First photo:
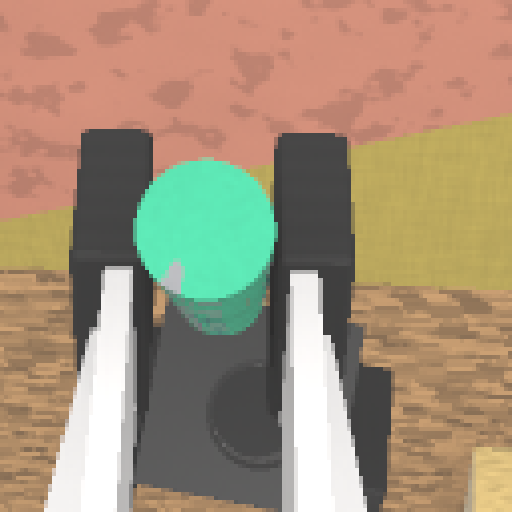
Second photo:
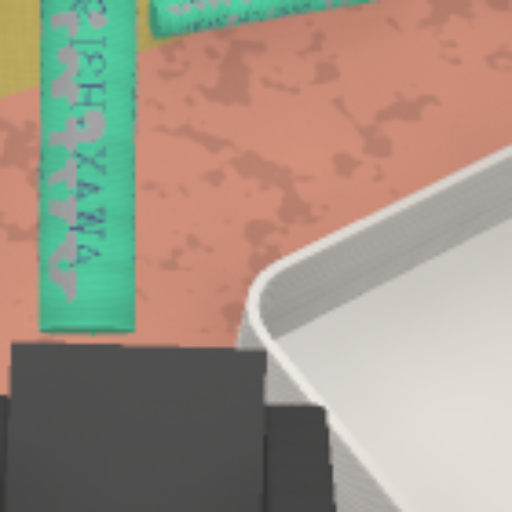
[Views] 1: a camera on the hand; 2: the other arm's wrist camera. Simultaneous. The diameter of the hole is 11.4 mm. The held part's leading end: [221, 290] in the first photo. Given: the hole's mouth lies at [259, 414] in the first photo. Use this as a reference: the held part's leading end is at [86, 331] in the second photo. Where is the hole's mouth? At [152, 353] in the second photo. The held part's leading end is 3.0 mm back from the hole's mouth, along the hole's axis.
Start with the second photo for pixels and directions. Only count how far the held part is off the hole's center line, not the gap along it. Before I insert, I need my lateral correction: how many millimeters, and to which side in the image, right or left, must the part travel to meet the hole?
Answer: 7 mm, right
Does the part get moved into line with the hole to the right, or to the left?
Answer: right
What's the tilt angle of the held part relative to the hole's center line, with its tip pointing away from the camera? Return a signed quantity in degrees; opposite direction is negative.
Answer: -1
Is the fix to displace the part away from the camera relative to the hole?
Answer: No
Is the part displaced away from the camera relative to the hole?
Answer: Yes
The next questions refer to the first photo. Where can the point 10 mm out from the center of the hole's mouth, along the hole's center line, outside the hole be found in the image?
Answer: [262, 416]
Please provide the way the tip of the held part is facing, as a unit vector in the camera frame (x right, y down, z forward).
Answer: [0.04, 0.15, 0.99]
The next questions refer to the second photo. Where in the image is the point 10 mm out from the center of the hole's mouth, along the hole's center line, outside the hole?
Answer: [155, 253]
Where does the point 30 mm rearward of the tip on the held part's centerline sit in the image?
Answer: [88, 58]
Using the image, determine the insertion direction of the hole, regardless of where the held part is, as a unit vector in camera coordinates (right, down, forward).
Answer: [-0.03, 1.00, -0.02]
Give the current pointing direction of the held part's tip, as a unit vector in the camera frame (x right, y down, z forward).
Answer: [-0.01, 1.00, -0.03]
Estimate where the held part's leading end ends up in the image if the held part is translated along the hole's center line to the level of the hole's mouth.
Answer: [85, 359]
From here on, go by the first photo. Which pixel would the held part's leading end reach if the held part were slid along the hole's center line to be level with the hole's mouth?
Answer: [220, 291]
